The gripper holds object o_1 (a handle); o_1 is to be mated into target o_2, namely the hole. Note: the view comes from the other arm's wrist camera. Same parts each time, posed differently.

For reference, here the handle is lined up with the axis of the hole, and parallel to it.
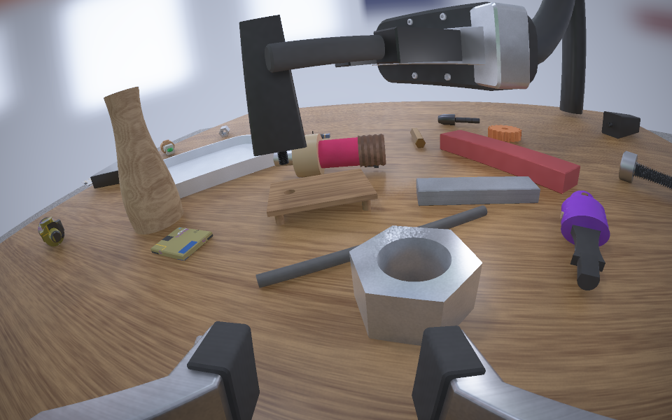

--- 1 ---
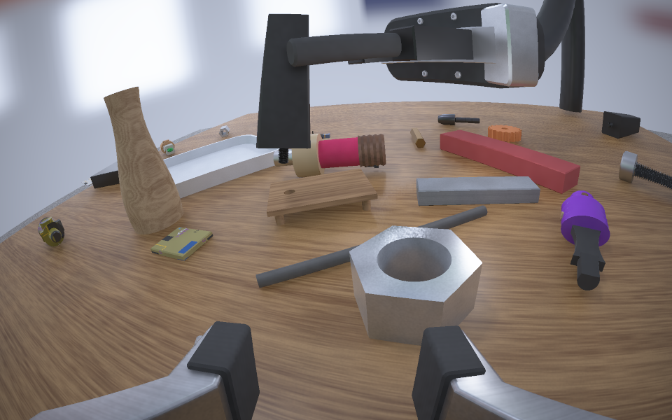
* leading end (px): [283, 162]

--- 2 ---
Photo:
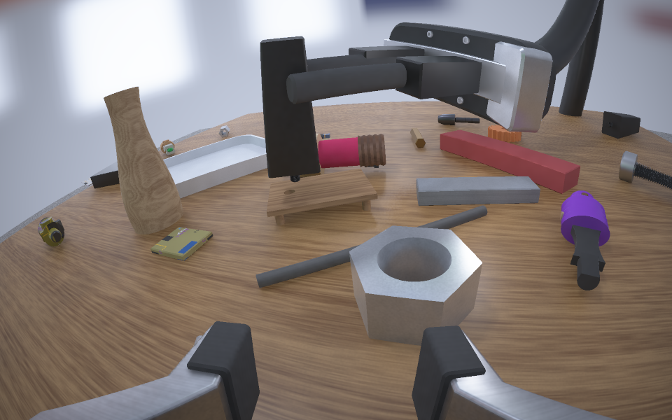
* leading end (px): [295, 179]

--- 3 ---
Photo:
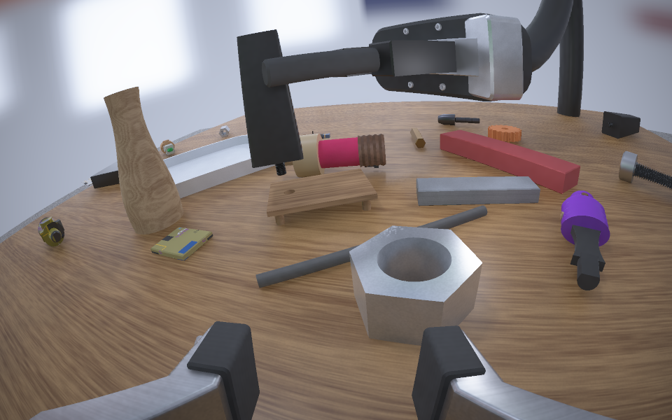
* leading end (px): [281, 173]
